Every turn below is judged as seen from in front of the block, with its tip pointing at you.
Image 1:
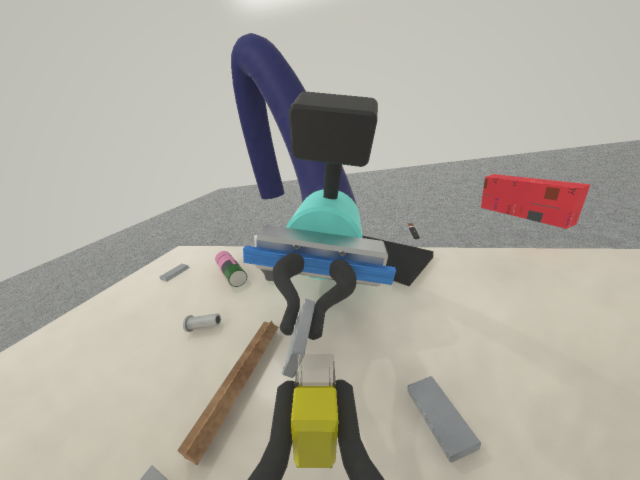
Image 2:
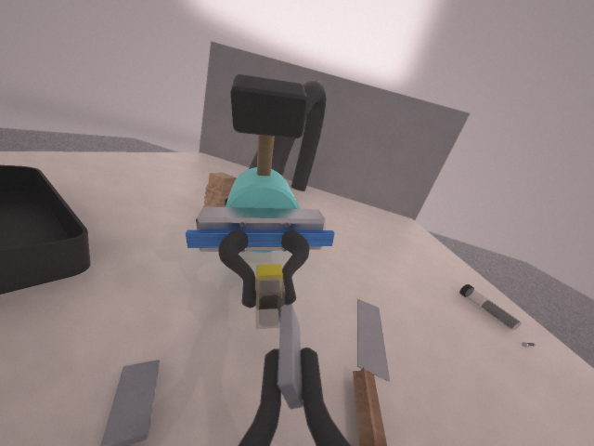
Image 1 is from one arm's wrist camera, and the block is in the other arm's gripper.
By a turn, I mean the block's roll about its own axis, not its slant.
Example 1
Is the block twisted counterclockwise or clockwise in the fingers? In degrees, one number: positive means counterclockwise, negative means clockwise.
-13
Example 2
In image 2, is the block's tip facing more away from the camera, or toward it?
away
